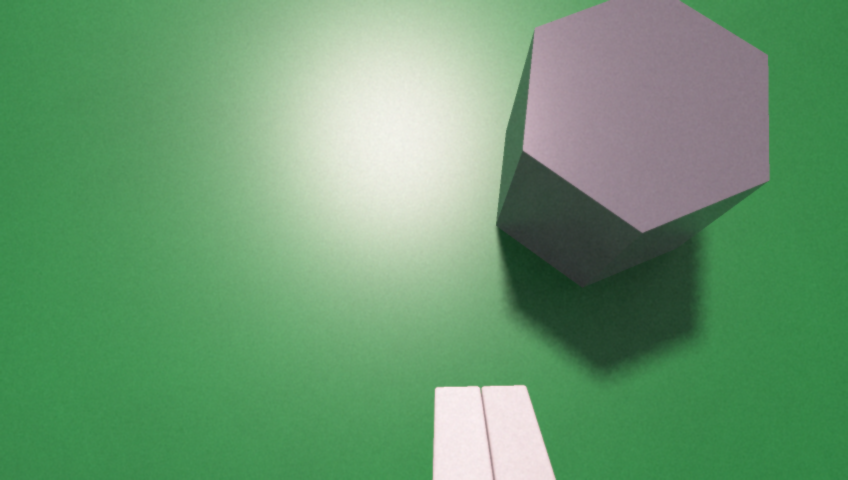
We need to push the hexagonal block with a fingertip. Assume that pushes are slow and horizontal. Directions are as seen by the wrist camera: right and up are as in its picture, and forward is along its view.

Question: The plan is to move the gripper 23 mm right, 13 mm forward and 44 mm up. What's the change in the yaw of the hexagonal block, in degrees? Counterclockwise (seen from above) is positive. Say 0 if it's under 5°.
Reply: 0

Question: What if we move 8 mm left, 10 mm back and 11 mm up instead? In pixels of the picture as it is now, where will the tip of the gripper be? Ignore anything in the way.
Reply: (434, 386)
